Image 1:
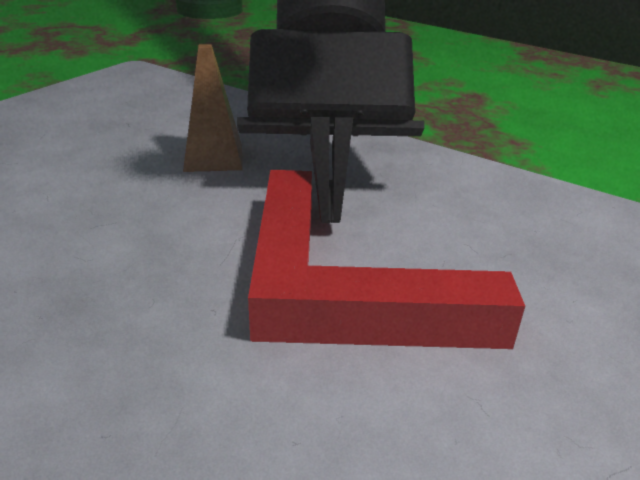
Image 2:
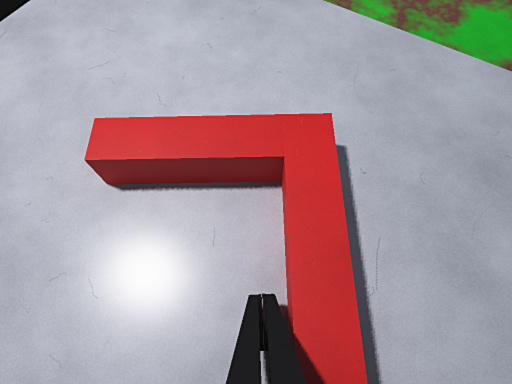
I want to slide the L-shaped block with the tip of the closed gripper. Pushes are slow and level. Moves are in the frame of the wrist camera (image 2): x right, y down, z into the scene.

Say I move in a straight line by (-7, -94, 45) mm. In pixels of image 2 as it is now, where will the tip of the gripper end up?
(249, 115)

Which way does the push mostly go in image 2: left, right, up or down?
up

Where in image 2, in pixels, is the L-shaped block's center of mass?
(255, 195)

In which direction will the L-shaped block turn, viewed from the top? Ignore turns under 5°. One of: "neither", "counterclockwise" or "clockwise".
neither
